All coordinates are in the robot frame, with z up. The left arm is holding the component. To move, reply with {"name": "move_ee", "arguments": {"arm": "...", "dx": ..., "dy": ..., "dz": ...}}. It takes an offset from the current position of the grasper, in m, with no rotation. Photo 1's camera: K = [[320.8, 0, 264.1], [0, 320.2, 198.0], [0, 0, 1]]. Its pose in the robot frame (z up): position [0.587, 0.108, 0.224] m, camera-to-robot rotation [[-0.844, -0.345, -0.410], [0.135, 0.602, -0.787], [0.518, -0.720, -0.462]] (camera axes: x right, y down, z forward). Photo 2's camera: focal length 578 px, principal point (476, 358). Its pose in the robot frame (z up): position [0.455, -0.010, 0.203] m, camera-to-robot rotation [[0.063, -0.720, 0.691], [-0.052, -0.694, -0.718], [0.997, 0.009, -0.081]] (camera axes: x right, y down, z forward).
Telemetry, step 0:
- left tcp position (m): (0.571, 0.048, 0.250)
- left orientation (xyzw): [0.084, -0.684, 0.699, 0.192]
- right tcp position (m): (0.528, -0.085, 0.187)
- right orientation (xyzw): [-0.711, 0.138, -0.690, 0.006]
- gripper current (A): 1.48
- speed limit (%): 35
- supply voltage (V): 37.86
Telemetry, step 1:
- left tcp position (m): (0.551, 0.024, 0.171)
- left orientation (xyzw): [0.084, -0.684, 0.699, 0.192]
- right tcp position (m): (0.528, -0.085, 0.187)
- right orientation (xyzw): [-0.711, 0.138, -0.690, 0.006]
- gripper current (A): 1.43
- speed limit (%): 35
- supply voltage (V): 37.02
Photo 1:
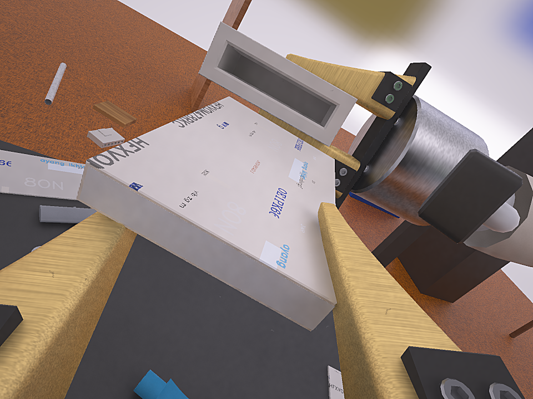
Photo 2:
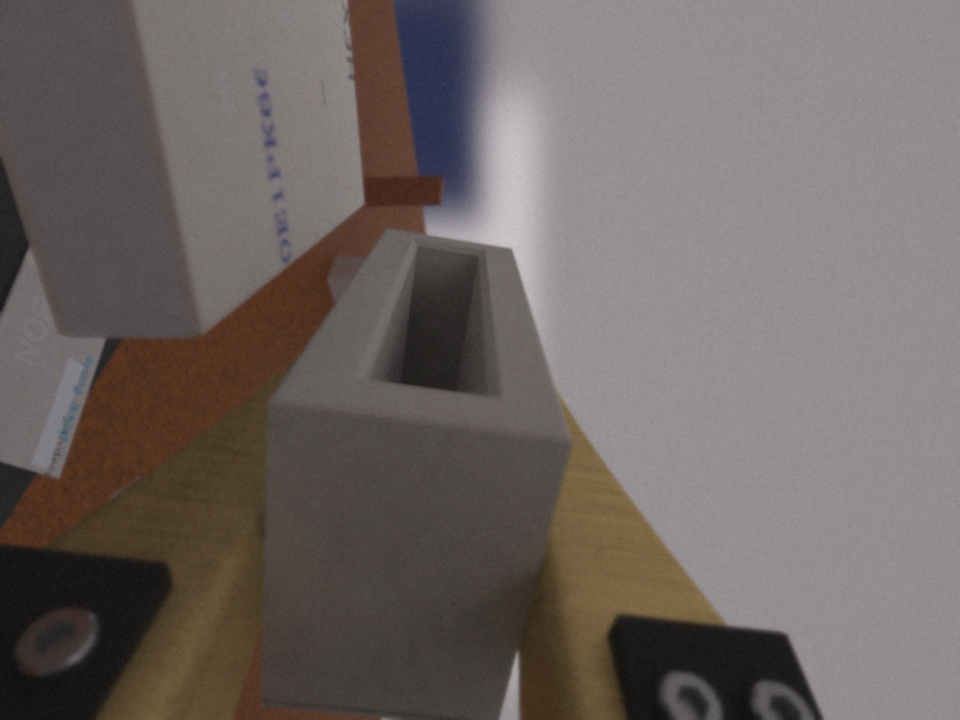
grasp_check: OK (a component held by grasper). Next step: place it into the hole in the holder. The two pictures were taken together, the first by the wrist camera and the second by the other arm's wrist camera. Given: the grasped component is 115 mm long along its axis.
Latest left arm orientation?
[0.084, -0.684, 0.699, 0.192]
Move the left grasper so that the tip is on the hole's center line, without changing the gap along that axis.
{"name": "move_ee", "arguments": {"arm": "left", "dx": 0.013, "dy": -0.010, "dz": 0.022}}
